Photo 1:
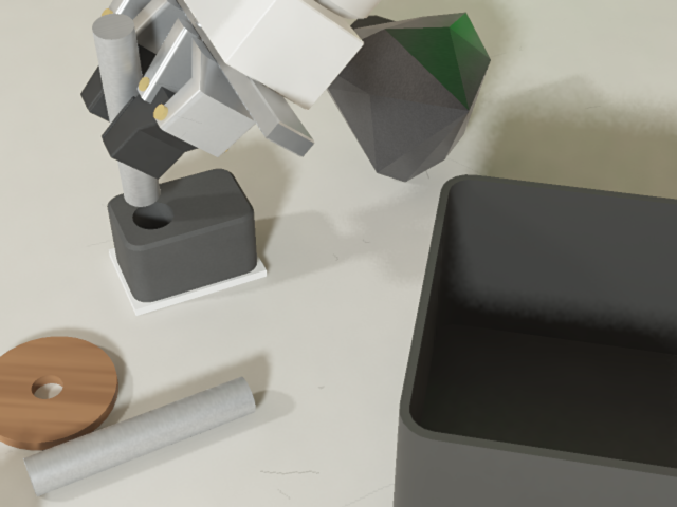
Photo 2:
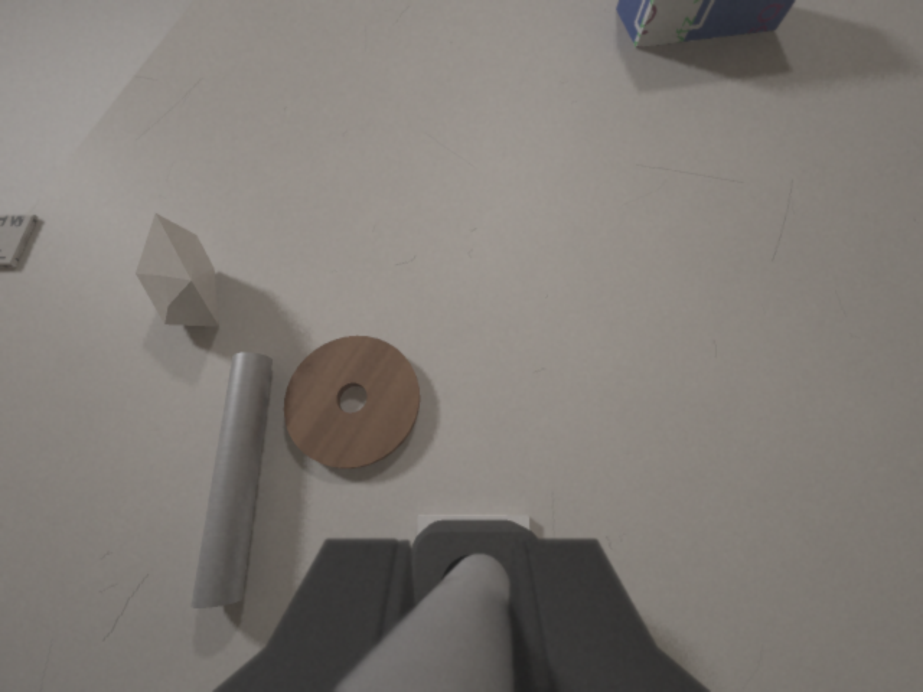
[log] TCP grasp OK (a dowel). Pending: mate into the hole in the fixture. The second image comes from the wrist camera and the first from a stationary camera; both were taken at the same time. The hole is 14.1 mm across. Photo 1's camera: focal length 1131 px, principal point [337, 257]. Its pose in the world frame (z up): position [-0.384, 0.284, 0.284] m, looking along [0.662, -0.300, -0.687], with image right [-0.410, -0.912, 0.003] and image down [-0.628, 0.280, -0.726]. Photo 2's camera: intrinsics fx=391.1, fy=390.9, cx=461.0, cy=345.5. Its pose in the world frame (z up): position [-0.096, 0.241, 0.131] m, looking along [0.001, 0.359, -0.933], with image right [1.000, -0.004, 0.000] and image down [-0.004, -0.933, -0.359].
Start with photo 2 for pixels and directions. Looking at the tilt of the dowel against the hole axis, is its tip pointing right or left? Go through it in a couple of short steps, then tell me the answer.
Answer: Tip at [480, 587]
30 mm back along its center line: [465, 626]
If it were straight, that would be at [490, 636]
The difference has a component of 24.3 px left
At about 7.5 px/mm, that's 24.3 / 7.5 = 3.2 mm
Its rear end leans asin(3.2 / 30) = 6° that way, so its tip points right
Answer: Right
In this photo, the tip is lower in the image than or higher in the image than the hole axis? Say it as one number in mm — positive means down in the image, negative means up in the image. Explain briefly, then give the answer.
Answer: Tip at [480, 587], hole at [471, 590]
Gap along the axis ≈ 9.5 mm
Pushed straight in, it lands at [478, 578]
Its miss has a component of 11.7 px up in the image
Scale that way ≈ 5.1 px/mm
Offset = 11.7 / 5.1 = 2.3 mm
Answer: -2.3
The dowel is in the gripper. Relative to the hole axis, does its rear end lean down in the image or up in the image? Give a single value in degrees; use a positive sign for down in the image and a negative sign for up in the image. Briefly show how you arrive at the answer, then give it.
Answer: Tip at [480, 587]
30 mm back along its center line: [465, 626]
If it were straight, that would be at [490, 636]
The difference has a component of 10.0 px up in the image
At about 8.96 px/mm, that's 10.0 / 8.96 = 1.1 mm
Its rear end leans asin(1.1 / 30) = 2° that way, so its tip points down in the image
Answer: -2
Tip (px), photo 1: [142, 193]
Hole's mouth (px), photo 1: [153, 215]
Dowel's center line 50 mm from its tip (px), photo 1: [122, 80]
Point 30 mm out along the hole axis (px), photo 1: [143, 146]
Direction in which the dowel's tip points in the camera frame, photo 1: [-0.01, 0.64, 0.77]
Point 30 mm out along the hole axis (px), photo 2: [475, 633]
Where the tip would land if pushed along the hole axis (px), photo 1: [145, 214]
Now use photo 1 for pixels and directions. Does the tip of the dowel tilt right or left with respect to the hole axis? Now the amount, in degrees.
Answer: Right, 1°
